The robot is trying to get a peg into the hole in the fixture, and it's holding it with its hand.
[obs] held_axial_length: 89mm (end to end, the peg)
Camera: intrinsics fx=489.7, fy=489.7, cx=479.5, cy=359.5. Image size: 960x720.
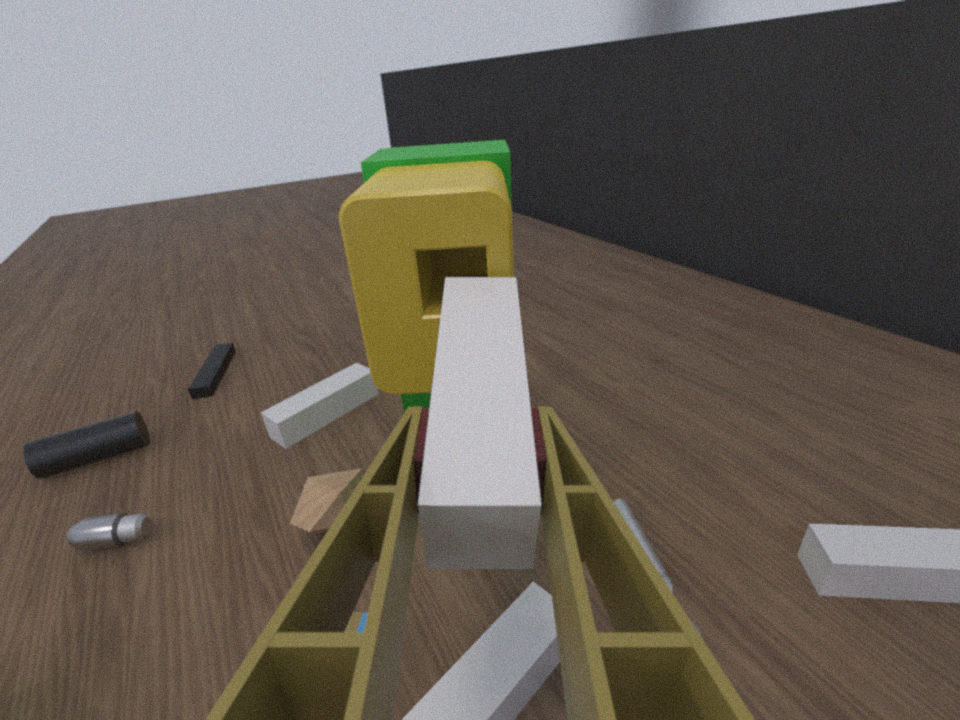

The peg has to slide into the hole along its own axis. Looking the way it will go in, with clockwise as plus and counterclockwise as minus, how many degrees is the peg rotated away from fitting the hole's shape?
+4°
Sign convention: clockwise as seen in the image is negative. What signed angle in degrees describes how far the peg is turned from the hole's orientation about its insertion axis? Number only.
-4
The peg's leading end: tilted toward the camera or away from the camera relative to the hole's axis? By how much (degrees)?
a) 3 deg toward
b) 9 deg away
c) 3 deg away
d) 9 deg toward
d
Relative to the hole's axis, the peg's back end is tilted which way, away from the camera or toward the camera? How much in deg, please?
away, 9 deg
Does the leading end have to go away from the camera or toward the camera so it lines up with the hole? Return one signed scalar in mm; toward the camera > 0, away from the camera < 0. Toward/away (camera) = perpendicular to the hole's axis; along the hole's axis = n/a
8
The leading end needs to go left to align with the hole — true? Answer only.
yes
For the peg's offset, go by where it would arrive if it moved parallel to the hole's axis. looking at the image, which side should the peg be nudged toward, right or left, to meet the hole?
left
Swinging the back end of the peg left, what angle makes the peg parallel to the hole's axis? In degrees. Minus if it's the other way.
0
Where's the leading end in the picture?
(480, 307)
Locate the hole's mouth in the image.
(453, 283)
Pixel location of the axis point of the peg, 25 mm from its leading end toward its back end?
(480, 351)
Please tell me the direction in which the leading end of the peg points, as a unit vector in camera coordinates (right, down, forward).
[0.00, -0.62, 0.78]
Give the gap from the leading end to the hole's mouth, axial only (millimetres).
2 mm
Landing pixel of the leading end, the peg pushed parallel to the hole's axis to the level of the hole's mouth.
(480, 305)
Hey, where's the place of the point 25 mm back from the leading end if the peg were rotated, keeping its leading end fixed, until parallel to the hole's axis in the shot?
(480, 340)
